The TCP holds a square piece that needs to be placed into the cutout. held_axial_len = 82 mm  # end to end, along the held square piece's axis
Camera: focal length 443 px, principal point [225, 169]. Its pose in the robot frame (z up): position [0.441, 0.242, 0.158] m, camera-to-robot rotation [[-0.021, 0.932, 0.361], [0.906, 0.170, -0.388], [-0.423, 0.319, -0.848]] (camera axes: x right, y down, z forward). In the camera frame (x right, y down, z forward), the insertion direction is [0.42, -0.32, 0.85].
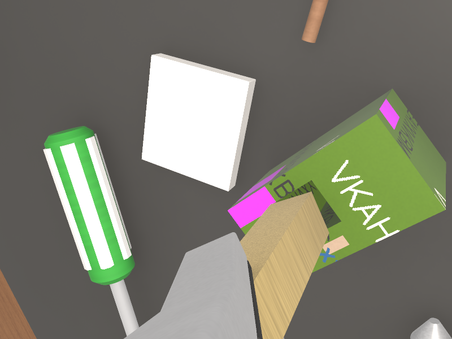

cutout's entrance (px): [306, 212]
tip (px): [299, 218]
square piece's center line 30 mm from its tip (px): [267, 269]
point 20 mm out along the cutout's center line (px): [285, 243]
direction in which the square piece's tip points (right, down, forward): [0.39, -0.30, 0.87]
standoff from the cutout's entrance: 3.6 mm
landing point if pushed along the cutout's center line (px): [302, 213]
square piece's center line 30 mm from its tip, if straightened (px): [263, 271]

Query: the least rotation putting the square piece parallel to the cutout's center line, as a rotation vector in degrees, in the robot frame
[2, 2, 0]

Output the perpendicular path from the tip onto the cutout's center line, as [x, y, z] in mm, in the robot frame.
[-0.6, 1.0, 0.0]

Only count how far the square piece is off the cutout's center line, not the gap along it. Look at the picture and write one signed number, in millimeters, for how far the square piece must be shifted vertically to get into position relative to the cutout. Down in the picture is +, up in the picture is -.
-0.6 mm

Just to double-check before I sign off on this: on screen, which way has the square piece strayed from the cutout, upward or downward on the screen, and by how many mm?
Downward, 0.6 mm

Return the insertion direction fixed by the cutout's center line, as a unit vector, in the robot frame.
[0.00, 0.00, -1.00]

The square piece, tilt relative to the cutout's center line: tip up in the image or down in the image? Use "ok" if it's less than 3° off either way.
ok

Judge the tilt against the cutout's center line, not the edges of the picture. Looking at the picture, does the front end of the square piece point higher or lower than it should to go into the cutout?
lower

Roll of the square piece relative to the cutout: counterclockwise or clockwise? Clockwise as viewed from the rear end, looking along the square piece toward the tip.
clockwise

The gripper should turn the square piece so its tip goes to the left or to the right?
So the tip goes to the right.

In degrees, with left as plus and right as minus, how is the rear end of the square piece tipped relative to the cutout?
-2.2°
